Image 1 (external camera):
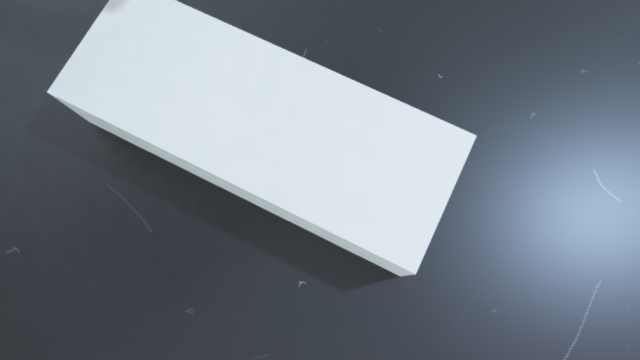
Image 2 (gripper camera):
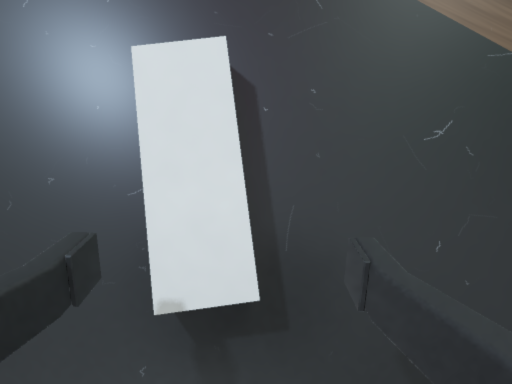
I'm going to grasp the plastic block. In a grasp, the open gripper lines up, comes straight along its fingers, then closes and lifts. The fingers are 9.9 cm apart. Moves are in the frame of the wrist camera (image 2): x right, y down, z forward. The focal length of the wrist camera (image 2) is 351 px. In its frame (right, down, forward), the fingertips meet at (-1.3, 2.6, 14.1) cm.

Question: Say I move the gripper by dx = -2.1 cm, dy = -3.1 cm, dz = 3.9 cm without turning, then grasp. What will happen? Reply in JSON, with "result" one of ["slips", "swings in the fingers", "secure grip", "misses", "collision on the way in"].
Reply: {"result": "misses"}
